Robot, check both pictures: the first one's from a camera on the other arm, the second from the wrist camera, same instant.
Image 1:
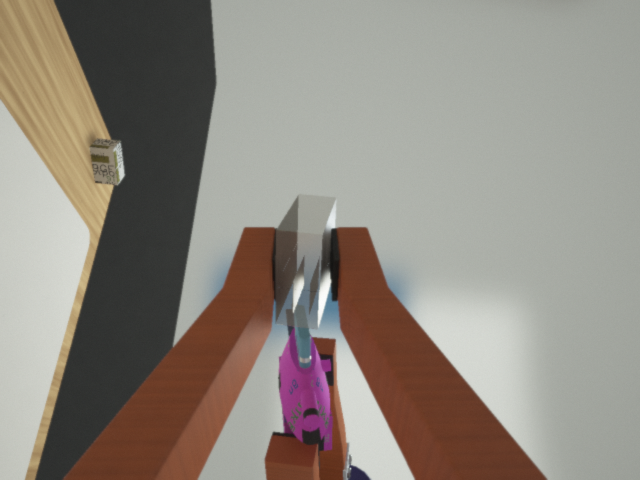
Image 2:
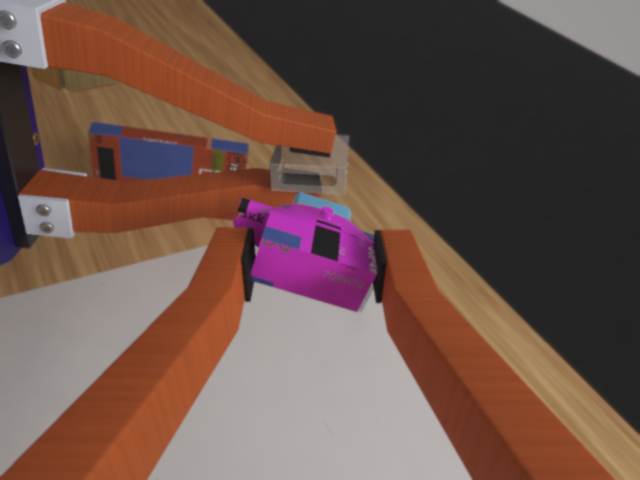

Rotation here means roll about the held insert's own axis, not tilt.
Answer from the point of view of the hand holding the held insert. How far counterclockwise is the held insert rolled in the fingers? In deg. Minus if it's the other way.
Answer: -16.8

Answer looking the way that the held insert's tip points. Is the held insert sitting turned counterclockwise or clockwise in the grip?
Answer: Clockwise
